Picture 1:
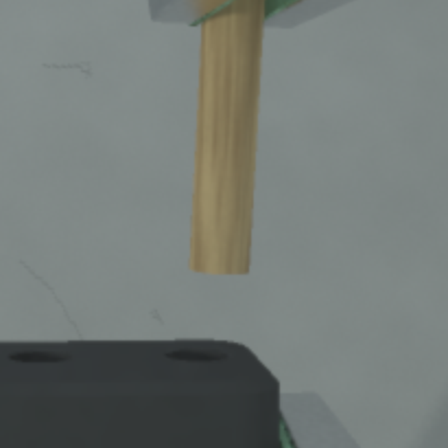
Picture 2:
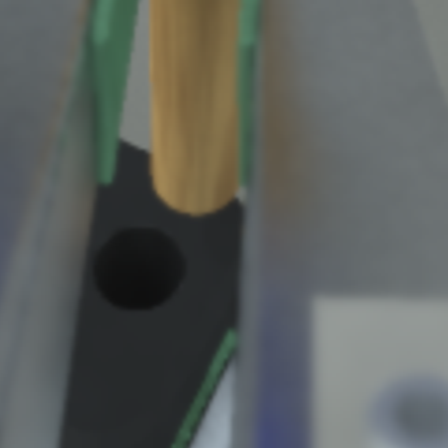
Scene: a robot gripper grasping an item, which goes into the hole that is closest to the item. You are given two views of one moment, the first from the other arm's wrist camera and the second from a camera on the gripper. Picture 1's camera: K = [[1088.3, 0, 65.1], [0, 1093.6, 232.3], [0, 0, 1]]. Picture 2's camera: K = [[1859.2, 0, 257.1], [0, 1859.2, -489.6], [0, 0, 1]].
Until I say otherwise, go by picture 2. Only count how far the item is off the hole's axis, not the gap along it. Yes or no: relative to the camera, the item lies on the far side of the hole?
Yes
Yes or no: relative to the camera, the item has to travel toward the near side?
Yes
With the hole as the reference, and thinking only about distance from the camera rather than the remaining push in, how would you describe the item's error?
Further from the camera than the target
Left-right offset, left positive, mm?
-6 mm
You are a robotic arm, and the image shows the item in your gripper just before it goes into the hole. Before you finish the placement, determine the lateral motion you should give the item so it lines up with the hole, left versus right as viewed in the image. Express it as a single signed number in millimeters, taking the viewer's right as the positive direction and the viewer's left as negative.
-6 mm
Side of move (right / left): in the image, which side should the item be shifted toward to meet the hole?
Left
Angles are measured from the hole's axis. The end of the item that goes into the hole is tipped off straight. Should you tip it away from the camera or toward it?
toward
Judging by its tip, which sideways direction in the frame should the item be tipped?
Right
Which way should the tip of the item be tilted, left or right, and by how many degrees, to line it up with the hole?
Right, 2 degrees
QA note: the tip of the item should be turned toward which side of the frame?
Right
